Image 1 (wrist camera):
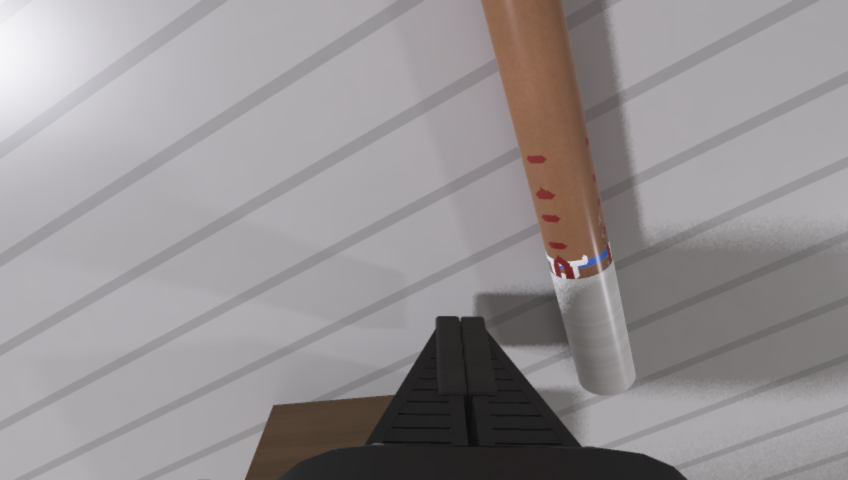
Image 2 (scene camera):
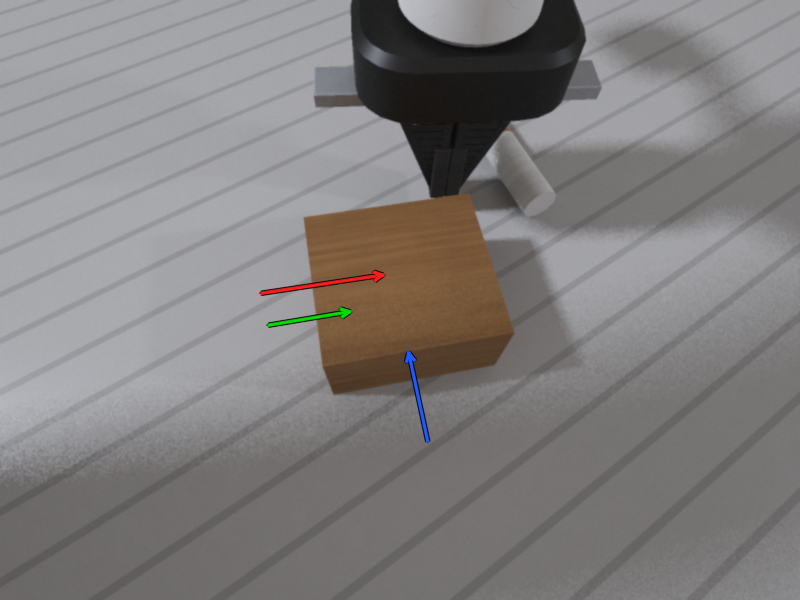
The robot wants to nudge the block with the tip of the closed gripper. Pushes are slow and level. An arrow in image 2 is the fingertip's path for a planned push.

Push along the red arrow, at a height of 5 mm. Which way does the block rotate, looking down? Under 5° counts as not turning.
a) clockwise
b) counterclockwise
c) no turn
a
